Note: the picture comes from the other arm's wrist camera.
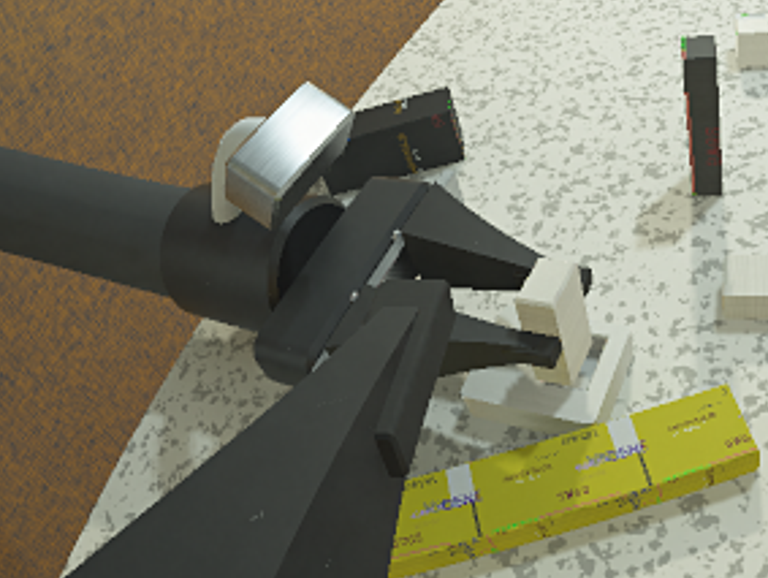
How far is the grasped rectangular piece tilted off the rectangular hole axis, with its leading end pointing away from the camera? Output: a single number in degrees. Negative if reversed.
-3

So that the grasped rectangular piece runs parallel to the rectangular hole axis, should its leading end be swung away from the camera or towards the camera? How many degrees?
3° away

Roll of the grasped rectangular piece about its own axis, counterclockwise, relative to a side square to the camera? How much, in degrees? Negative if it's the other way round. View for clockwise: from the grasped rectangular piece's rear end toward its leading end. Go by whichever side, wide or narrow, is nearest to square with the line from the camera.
-31

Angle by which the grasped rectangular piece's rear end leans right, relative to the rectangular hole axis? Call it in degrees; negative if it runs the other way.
+2

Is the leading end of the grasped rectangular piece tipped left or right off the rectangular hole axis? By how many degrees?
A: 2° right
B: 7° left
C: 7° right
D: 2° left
D

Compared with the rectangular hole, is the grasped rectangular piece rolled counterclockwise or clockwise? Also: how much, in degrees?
0°
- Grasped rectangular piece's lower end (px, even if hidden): [565, 362]
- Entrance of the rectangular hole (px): [575, 358]
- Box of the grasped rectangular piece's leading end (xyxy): [540, 340, 589, 385]
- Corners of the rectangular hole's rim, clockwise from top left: [566, 330], [606, 337], [585, 389], [543, 380]
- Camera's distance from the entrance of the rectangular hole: 30.1 cm
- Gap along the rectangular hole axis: 2 mm
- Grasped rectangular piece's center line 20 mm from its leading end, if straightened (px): [555, 329]
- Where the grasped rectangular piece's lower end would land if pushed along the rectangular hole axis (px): [566, 365]
